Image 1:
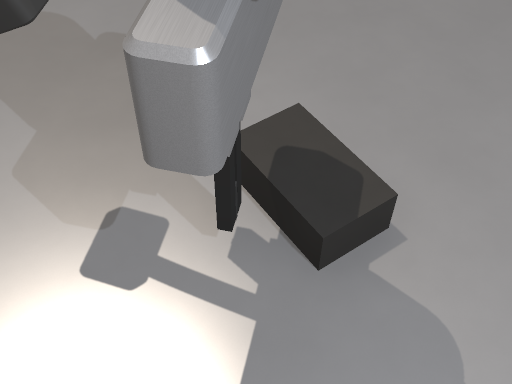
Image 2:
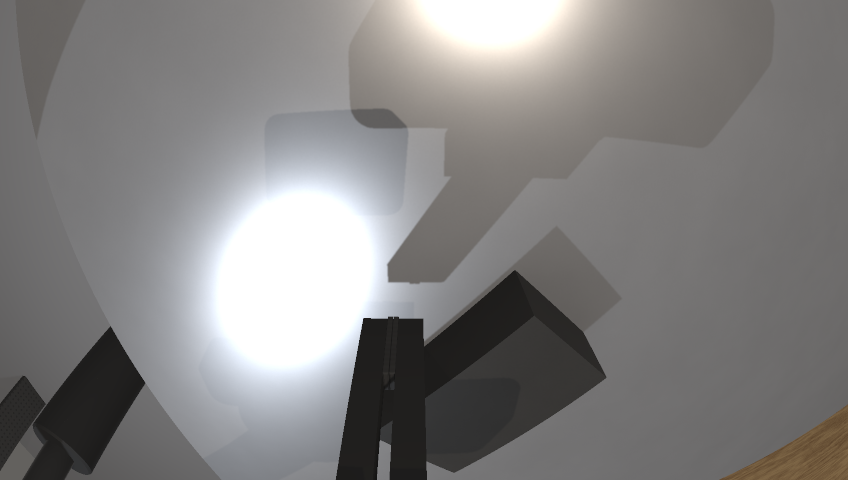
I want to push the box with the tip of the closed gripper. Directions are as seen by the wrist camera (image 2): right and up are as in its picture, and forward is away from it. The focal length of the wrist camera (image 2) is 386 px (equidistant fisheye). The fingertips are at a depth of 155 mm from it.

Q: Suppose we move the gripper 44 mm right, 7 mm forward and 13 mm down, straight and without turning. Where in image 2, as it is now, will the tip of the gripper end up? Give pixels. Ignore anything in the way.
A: [495, 349]

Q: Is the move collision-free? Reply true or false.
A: false
